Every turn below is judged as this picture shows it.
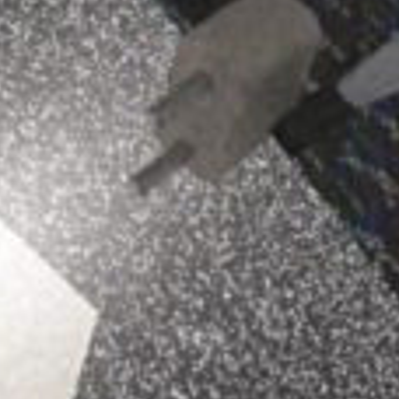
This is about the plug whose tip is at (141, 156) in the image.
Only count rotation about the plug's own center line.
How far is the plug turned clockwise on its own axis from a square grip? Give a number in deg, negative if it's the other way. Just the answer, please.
-24.1

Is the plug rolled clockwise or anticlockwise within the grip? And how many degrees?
anticlockwise, 24.1 degrees
